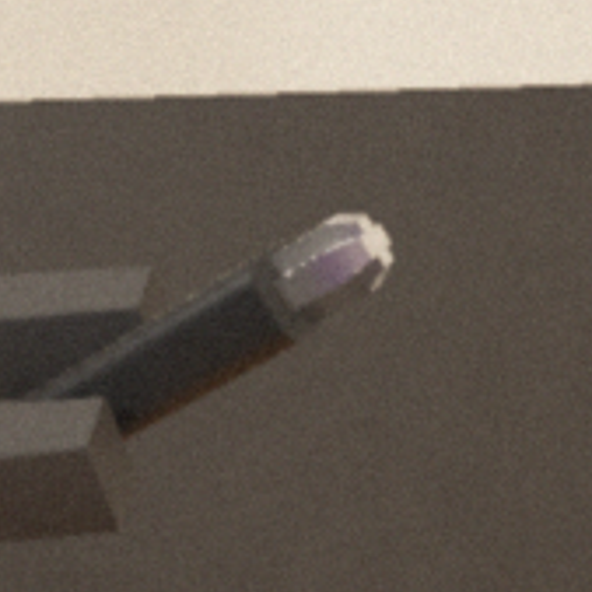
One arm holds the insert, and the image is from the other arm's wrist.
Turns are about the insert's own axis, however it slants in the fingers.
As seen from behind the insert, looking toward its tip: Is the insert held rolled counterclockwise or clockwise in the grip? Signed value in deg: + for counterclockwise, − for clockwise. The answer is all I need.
24
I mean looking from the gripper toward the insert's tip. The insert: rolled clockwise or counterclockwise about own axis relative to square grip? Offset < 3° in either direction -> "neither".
counterclockwise
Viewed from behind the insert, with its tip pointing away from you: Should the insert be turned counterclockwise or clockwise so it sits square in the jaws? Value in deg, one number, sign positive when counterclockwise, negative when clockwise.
-24
